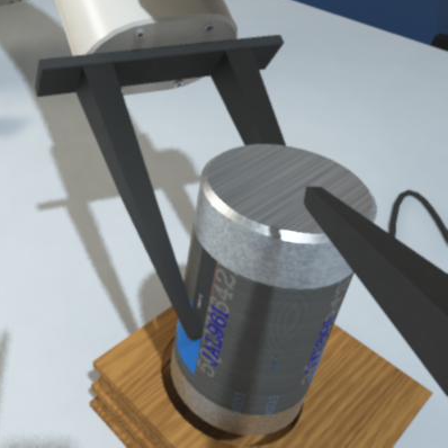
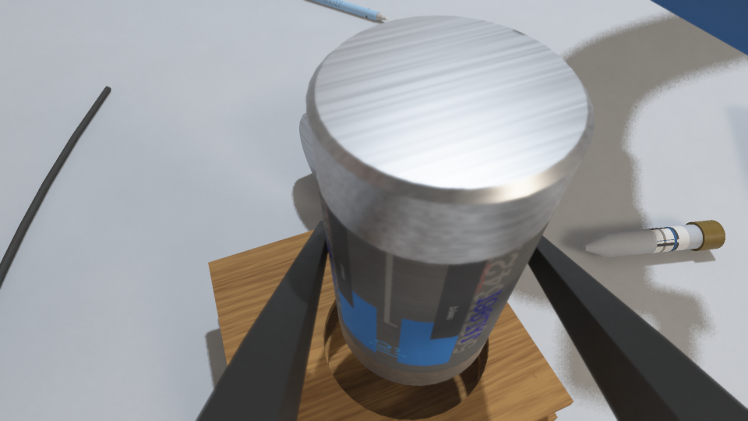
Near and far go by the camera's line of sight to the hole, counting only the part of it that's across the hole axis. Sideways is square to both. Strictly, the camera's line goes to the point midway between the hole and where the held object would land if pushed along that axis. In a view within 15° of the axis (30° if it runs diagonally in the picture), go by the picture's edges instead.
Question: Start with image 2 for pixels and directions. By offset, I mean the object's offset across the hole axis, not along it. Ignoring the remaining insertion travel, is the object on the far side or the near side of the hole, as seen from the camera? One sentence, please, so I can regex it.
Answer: It is on the far side.
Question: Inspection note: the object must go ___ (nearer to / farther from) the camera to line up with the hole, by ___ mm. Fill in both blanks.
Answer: Nearer to, 5.3 mm
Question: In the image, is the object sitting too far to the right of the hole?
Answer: Yes
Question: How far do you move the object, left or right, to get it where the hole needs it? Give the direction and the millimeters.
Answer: 2.0 mm left
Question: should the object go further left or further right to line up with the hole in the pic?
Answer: further left
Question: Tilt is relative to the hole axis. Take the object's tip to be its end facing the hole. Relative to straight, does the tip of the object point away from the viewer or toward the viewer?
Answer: away
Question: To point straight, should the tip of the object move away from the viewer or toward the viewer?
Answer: toward
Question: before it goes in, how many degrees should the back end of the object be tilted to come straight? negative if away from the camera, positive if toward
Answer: -3°
